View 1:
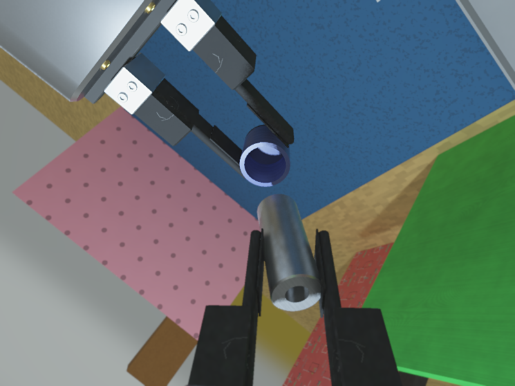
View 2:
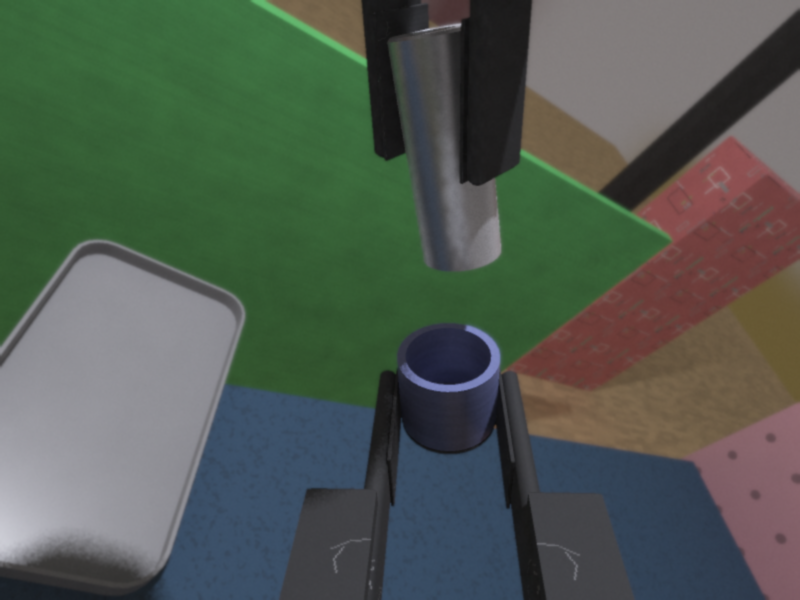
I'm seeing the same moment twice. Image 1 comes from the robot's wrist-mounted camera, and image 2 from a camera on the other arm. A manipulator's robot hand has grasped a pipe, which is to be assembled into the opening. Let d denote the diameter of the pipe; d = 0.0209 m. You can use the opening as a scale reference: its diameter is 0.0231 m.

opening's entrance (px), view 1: x=264, y=165
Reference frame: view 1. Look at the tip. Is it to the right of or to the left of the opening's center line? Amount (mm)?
right, 8 mm
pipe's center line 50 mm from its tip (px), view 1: x=295, y=286
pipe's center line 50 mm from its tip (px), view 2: x=436, y=50
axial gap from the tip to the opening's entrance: 22 mm
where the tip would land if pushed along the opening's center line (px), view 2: x=461, y=319
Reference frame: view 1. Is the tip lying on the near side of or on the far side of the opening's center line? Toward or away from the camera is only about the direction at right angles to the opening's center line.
far side
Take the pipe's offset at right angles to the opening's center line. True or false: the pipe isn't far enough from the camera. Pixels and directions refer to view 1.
False
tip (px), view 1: x=277, y=210
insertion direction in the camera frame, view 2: [0.05, 0.81, 0.58]
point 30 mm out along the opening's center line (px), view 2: x=447, y=259
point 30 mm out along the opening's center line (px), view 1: x=262, y=196
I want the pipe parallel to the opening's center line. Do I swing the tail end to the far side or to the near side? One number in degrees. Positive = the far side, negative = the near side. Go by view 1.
0.8
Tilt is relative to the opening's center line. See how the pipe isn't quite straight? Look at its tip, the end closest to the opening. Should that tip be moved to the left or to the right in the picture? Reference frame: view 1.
Right
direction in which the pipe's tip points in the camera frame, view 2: [0.16, 0.86, 0.48]
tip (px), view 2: x=461, y=253
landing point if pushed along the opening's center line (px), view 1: x=277, y=187
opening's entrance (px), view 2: x=448, y=354
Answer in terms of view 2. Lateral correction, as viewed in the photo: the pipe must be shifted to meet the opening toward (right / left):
Left
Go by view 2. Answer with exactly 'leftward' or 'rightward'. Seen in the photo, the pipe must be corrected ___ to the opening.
leftward
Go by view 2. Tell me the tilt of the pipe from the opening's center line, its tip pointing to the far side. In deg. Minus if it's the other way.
-5.5
